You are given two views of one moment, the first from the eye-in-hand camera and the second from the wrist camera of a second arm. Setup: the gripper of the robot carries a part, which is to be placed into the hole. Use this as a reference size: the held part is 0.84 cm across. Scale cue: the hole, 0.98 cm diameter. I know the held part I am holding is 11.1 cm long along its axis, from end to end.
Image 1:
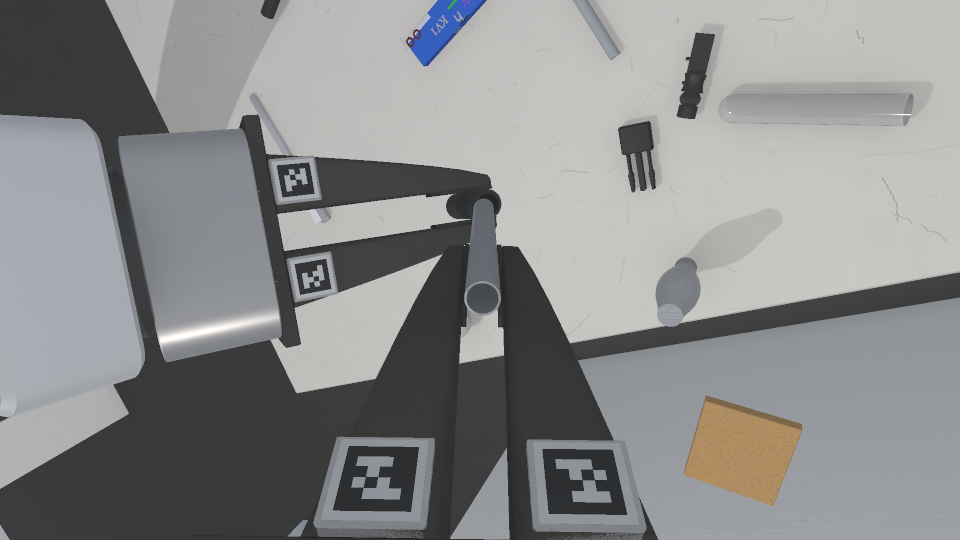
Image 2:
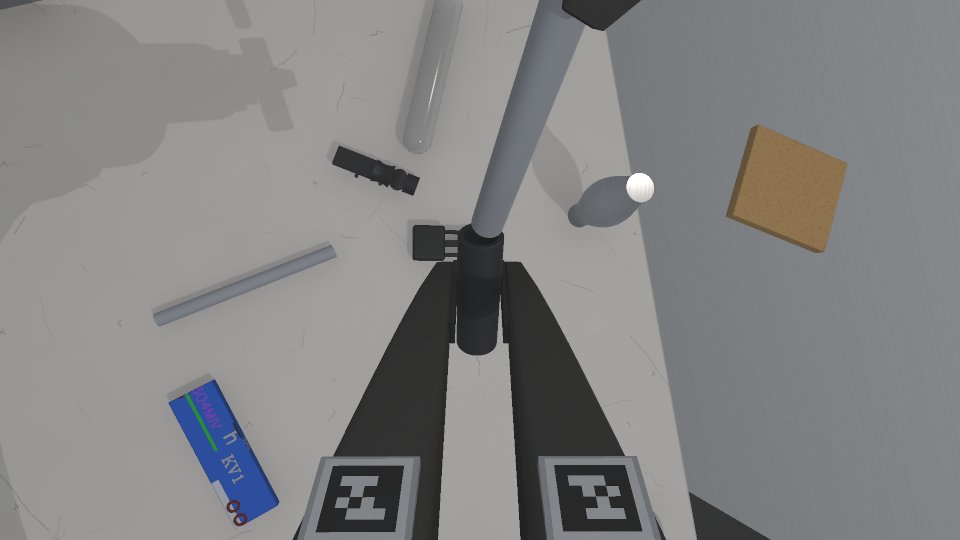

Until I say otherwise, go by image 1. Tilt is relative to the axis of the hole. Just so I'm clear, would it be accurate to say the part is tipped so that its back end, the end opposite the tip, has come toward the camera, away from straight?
Yes
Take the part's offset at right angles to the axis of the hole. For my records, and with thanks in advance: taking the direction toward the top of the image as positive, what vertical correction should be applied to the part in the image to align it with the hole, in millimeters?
+2 mm
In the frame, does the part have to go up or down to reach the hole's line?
It has to go up in the frame.
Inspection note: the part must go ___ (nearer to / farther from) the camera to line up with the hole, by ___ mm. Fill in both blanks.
Farther from, 5 mm
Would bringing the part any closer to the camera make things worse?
Yes
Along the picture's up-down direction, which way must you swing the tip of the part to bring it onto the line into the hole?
Downward
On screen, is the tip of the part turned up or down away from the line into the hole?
up
